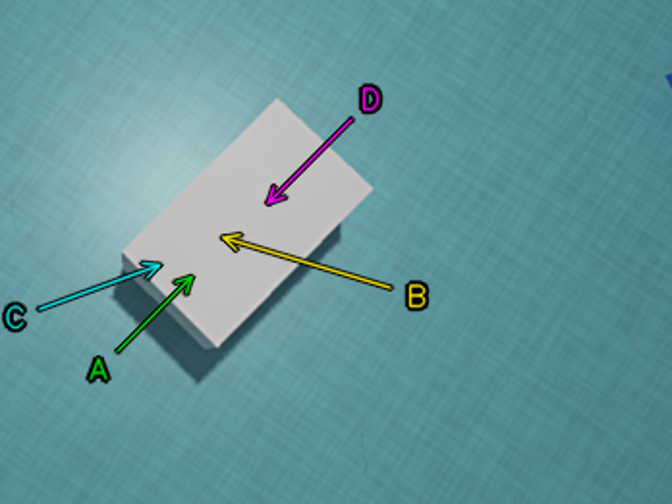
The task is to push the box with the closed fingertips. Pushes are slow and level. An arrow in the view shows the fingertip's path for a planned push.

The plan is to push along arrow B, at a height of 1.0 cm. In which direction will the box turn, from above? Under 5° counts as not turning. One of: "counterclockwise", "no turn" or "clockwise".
no turn
